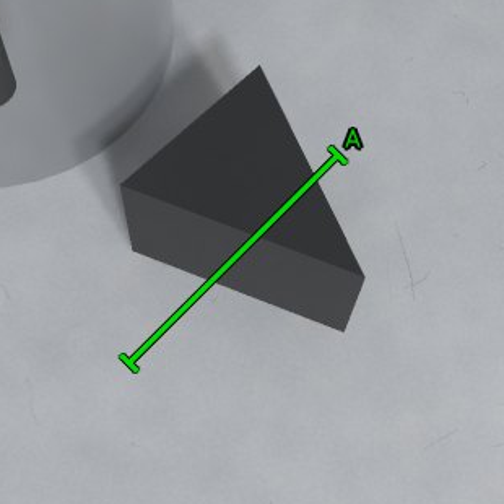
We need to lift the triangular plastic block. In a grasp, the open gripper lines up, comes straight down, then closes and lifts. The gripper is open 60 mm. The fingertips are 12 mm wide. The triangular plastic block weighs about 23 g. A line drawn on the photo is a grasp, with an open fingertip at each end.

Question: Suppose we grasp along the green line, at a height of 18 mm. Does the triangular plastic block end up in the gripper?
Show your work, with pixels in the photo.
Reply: Open fingertips: (129, 363) and (337, 155)
Way in: clear.
The fingers overlap it by 13 mm from their tips.
Width at the pads: 20 mm
Once gripped, the pads press on it about 25° from head-on.
Weight: about 23 g
Center of mass: (244, 208), 6 mm horizontally from the middle of where it's gripped
The pads can hold that.
Answer: Yes.
